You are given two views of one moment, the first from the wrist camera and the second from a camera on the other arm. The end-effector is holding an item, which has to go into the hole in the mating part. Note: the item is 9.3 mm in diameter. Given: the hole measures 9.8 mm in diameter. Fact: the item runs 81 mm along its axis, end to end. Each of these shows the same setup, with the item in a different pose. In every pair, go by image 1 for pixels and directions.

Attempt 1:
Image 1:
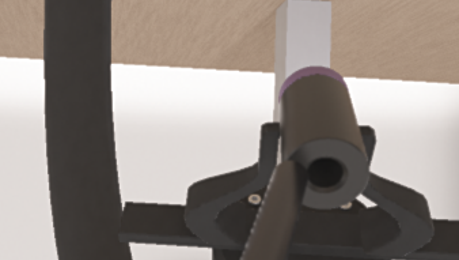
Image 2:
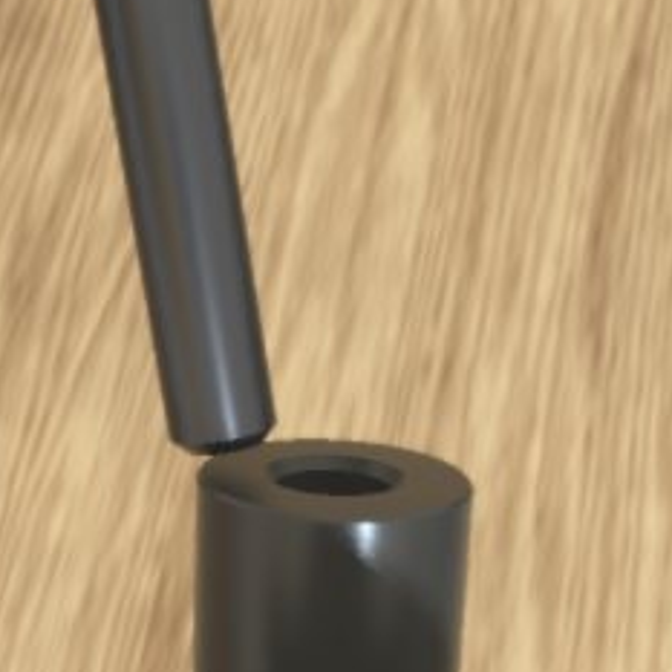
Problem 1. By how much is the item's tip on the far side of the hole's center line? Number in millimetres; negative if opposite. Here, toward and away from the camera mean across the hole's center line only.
-3
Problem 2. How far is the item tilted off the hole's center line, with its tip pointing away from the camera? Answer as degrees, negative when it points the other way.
7
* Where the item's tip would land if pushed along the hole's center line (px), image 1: [291, 169]

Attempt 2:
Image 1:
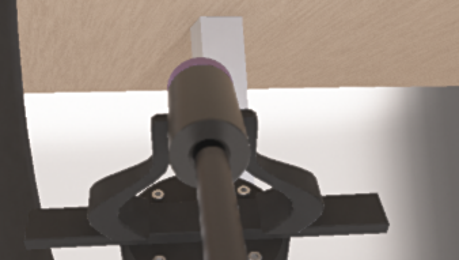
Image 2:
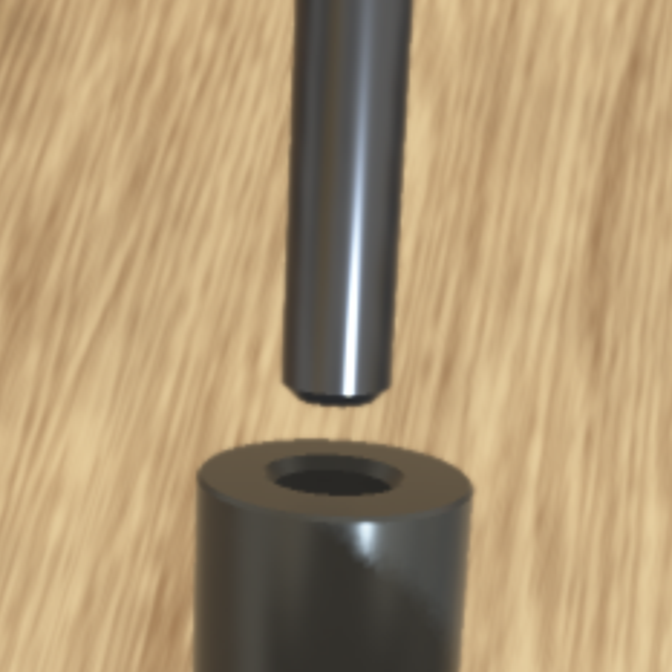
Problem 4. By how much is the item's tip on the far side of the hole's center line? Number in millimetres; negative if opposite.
-2
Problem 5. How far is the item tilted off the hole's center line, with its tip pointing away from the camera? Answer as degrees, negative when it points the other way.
0
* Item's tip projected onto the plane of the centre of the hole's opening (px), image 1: [209, 148]

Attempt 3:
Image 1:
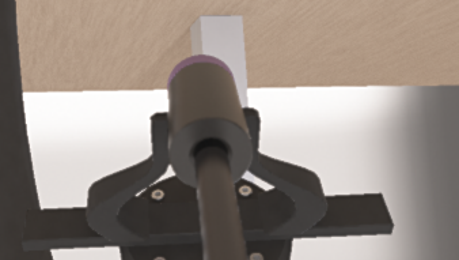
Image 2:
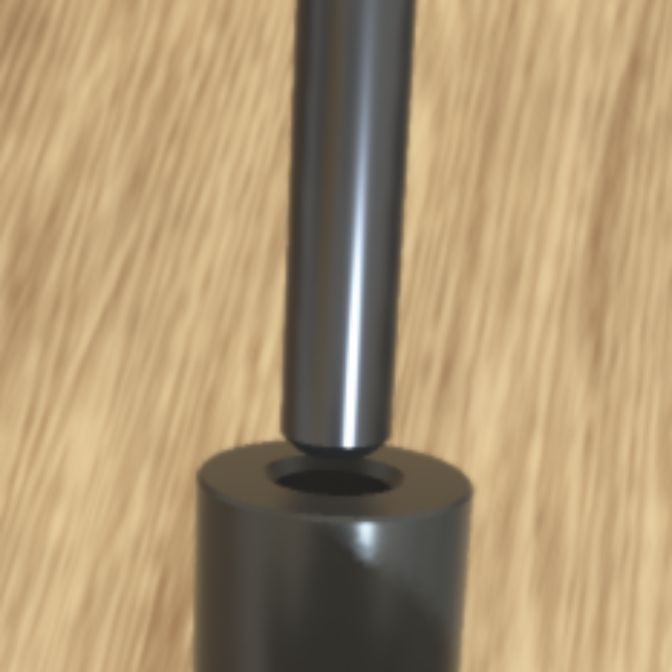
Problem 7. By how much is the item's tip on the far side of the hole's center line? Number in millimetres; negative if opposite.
0
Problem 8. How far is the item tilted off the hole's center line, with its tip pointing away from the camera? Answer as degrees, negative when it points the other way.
0
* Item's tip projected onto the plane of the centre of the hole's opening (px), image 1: [210, 155]

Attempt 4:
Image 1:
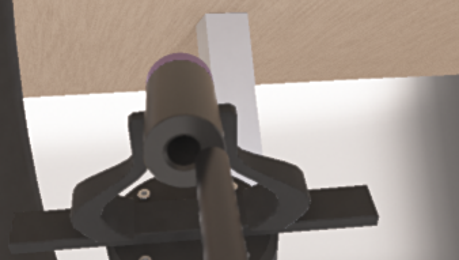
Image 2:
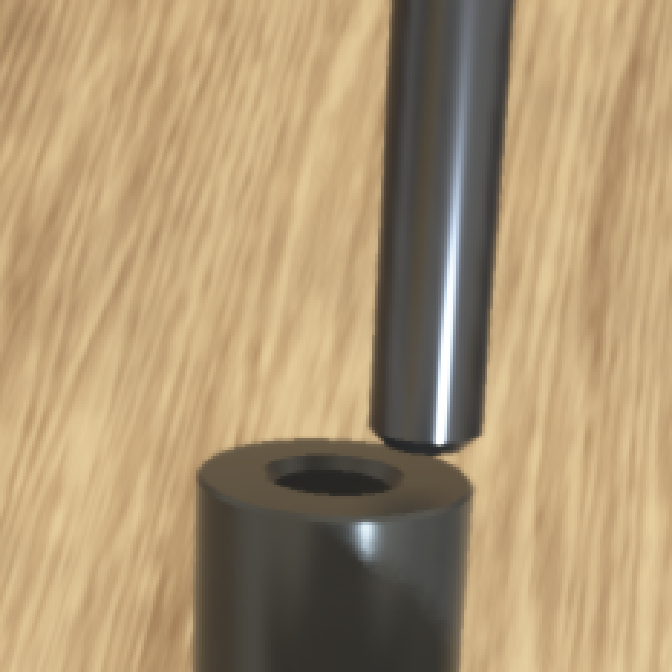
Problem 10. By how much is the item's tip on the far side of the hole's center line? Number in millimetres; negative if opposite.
1
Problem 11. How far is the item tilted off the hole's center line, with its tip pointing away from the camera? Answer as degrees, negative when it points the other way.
0
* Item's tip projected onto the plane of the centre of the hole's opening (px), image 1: [210, 154]
